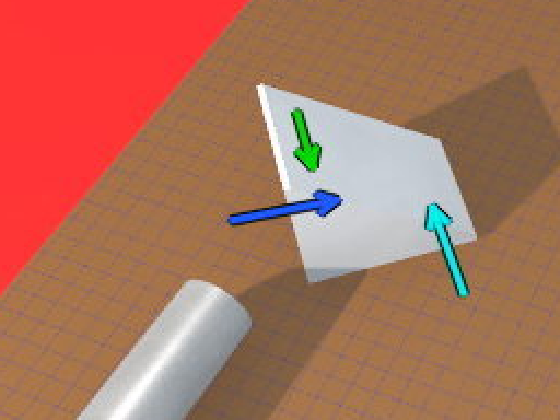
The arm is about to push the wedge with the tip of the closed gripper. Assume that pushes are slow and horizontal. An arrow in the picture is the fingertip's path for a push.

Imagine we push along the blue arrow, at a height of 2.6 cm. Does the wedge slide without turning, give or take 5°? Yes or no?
No
